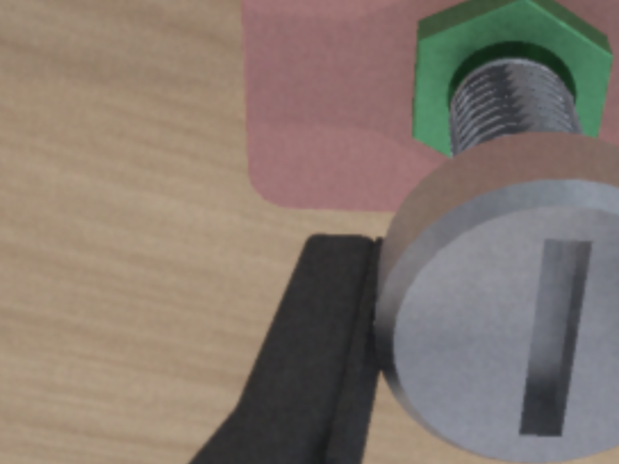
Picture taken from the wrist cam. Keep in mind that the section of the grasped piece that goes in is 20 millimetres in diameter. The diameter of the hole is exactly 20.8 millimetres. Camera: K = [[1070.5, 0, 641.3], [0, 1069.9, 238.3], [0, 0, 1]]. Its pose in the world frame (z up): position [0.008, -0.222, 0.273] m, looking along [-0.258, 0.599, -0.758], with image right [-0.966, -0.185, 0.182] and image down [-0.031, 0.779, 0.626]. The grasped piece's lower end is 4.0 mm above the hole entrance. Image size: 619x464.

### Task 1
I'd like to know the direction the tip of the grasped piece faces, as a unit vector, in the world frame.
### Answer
[-0.03, 0.15, -0.99]
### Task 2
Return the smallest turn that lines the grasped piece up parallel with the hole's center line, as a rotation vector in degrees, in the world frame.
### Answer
[-9, -2, 0]
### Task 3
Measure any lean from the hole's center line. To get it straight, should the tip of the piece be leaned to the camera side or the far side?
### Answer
Lean it 8.9° to the camera side.
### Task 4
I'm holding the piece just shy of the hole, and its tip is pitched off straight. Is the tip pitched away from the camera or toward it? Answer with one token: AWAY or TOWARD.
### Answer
AWAY
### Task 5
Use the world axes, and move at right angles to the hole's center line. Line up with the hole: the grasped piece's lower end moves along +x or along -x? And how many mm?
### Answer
-x, 0.4 mm
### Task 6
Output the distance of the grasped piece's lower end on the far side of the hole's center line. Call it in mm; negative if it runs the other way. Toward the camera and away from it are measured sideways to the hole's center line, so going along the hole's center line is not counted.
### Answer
0.3
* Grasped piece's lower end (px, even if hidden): (511, 114)
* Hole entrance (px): (512, 98)
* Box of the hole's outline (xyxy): [446, 40, 576, 151]
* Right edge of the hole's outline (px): (576, 88)
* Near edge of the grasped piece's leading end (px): (502, 60)
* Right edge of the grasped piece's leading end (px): (568, 105)
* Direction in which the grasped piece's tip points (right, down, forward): [-0.18, -0.50, 0.85]
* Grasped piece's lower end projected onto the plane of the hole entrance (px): (509, 100)
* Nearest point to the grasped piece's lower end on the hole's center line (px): (514, 111)
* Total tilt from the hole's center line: 8.9 deg
